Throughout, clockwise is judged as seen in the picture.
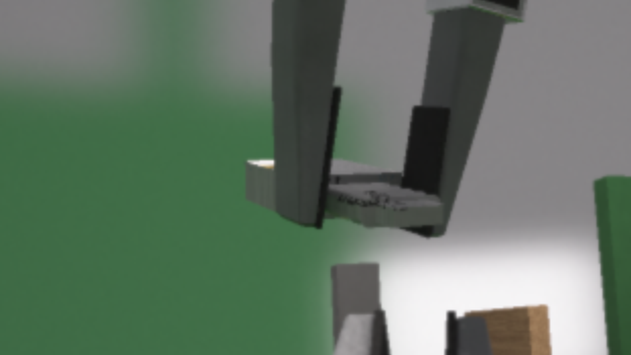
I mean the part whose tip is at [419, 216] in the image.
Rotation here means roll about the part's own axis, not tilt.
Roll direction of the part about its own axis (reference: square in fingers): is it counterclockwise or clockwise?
Counterclockwise
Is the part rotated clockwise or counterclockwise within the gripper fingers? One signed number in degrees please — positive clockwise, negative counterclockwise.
-8.8
